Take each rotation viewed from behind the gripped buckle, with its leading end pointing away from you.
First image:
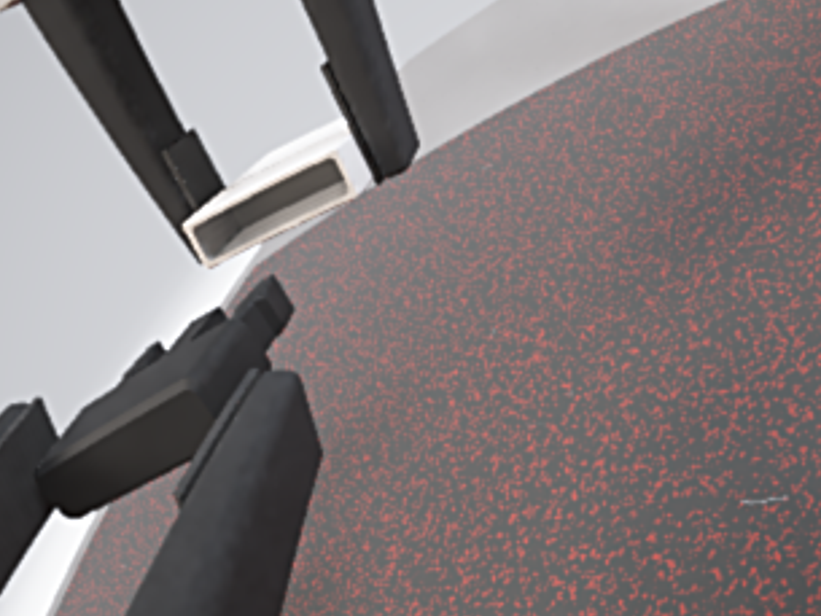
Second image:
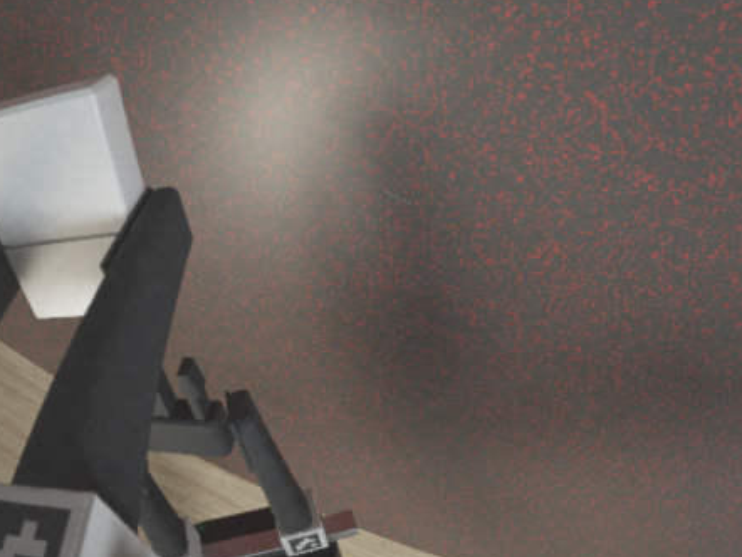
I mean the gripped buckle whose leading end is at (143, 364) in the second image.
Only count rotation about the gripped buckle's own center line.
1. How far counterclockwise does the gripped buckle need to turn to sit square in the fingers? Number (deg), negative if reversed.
-19
